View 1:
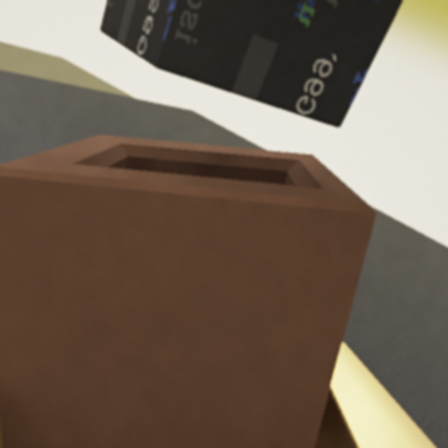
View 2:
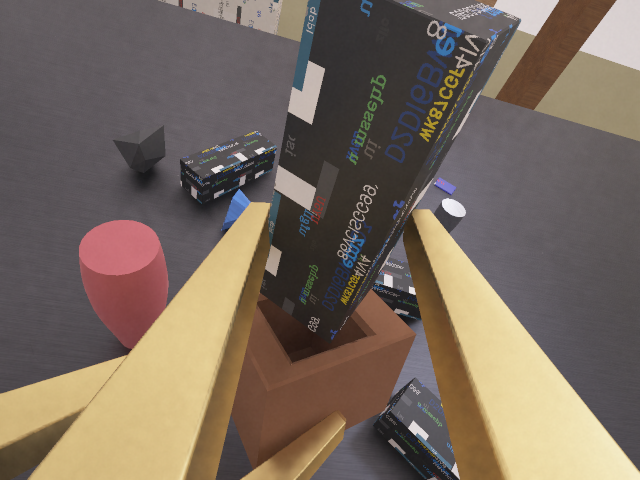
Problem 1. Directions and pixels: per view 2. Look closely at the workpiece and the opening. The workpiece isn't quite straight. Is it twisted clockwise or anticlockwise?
anticlockwise
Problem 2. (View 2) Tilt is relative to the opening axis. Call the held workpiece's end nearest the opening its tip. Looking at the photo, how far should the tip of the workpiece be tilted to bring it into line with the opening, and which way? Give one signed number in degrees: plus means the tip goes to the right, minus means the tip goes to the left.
6°
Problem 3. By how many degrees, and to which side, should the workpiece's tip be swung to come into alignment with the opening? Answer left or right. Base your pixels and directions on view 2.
6 degrees, right
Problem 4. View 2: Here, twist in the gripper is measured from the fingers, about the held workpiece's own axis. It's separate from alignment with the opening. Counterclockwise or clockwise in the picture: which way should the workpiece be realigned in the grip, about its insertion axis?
counterclockwise
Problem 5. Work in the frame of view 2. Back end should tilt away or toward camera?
away
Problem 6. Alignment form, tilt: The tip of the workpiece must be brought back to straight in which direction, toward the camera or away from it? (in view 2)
The tip must be brought back 14° toward the camera.
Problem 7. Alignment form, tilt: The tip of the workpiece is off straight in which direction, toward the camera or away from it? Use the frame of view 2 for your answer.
The tip is off straight by 14° away from the camera.
